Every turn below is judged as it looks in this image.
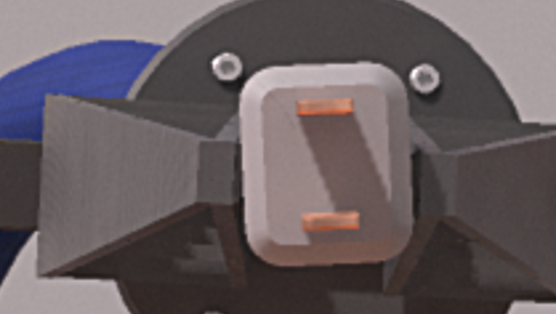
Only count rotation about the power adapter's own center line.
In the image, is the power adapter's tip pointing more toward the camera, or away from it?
toward

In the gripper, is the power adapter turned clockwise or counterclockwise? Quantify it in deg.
counterclockwise, 6 degrees

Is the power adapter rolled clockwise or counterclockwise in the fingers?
counterclockwise
